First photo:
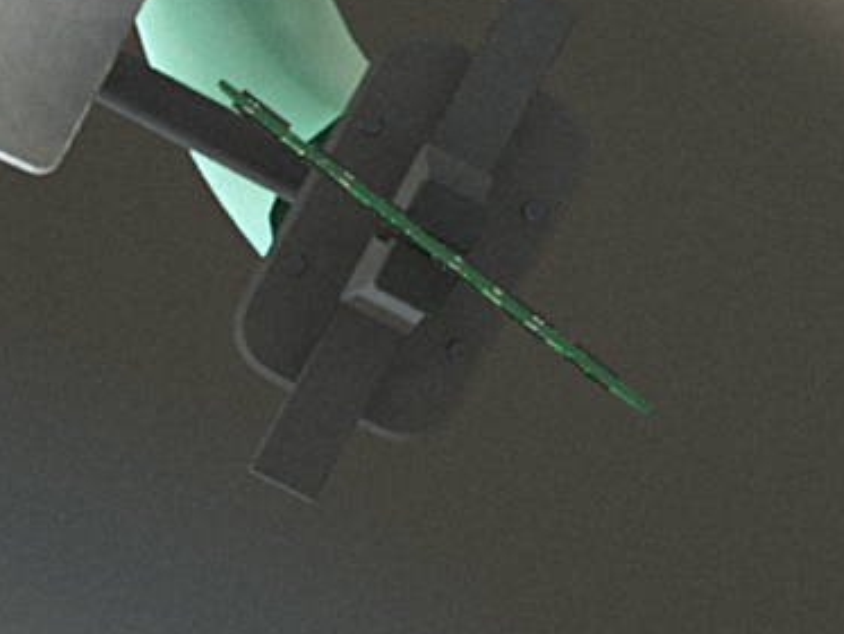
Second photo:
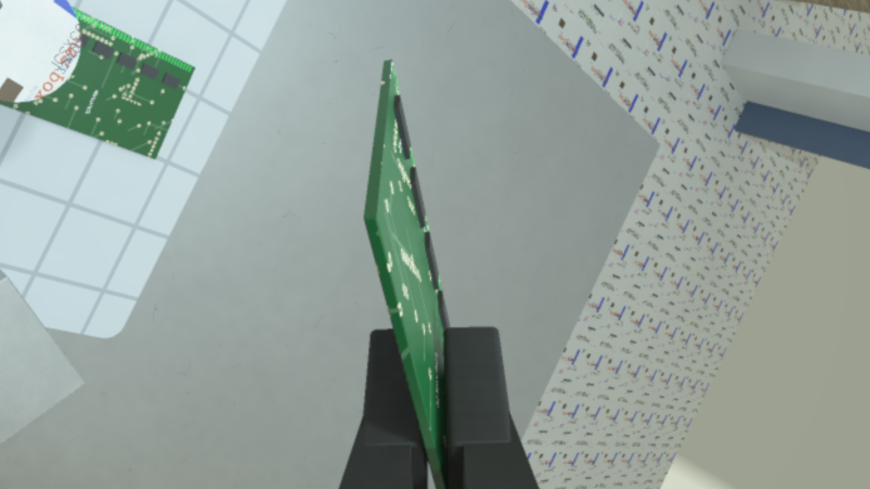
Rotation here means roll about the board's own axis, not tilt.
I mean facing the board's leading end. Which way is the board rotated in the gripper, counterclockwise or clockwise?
Clockwise
